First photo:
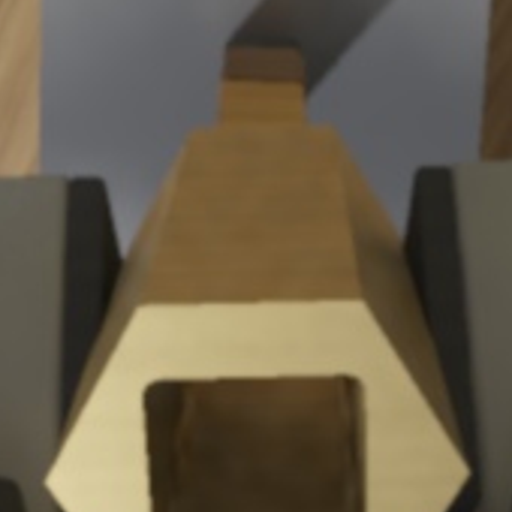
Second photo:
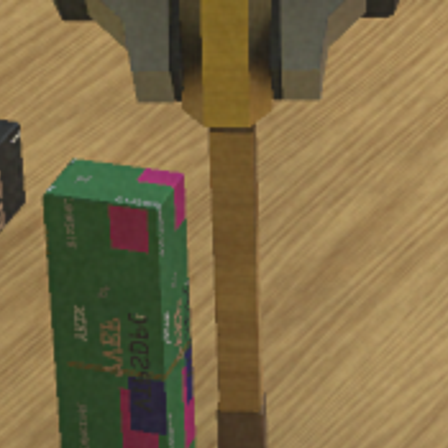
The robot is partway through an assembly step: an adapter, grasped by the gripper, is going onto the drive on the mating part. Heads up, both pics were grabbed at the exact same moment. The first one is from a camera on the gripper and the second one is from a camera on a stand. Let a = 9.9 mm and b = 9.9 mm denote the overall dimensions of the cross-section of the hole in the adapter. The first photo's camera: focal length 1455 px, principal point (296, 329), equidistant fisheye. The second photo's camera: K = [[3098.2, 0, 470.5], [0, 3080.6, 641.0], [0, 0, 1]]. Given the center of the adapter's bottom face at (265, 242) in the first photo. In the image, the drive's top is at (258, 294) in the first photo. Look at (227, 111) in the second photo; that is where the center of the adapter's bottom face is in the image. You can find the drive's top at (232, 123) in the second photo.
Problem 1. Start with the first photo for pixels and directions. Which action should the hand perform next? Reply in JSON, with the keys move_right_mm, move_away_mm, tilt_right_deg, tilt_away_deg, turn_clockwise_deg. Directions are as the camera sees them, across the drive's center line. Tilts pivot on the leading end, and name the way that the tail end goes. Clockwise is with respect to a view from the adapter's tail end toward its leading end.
{"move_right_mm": -0.5, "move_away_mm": 5.5, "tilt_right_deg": 1, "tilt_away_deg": -1, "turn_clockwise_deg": 4}
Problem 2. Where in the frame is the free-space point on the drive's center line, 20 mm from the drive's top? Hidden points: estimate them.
(256, 392)
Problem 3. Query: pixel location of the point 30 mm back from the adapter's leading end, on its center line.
(259, 408)
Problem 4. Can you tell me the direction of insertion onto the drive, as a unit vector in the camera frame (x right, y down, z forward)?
[-0.02, -0.32, 0.95]
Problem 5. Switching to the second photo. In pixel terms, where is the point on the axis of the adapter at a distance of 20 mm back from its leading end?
(225, 23)
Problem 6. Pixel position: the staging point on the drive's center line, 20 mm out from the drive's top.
(229, 37)
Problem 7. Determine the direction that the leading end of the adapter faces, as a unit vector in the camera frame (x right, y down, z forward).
[-0.03, 0.82, 0.58]
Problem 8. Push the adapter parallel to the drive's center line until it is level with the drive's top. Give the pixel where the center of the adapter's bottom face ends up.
(228, 134)
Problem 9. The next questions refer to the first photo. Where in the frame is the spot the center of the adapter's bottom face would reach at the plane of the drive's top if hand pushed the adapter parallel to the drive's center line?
(265, 222)
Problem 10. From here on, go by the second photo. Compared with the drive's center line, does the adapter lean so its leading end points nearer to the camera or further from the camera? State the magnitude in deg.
Nearer, 1°
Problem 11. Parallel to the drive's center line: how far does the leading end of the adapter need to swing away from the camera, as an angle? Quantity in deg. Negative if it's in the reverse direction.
1
